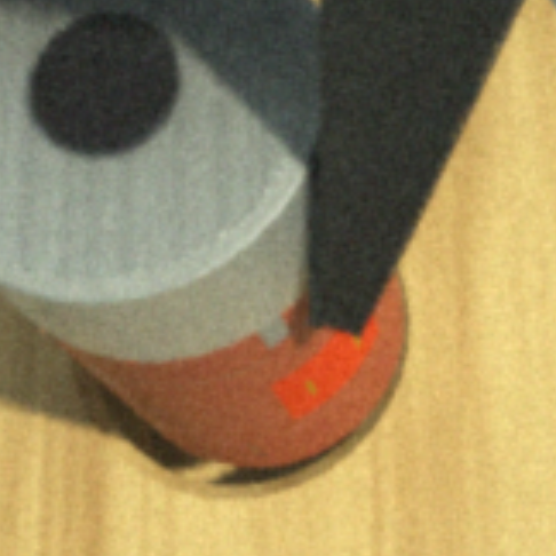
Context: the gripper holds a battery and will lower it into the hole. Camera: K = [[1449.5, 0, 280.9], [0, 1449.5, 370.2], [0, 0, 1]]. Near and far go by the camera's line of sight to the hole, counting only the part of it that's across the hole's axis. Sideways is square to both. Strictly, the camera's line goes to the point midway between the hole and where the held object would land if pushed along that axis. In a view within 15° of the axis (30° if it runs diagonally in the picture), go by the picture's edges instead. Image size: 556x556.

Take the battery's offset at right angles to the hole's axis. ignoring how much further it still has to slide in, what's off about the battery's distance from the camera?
it's too close
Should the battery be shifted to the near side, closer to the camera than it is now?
No
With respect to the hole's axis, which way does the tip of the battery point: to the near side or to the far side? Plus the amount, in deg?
Far side, 0.9°
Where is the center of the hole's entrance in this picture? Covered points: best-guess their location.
(237, 329)
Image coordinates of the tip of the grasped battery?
(259, 325)
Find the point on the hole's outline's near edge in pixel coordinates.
(313, 459)
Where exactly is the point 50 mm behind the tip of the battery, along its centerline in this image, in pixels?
(145, 148)
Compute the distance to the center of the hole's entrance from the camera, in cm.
16.7 cm
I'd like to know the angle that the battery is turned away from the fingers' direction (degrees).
25.2°
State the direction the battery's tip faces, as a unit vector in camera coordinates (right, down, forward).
[0.17, 0.26, 0.95]
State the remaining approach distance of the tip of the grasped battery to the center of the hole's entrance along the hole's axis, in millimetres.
1 mm
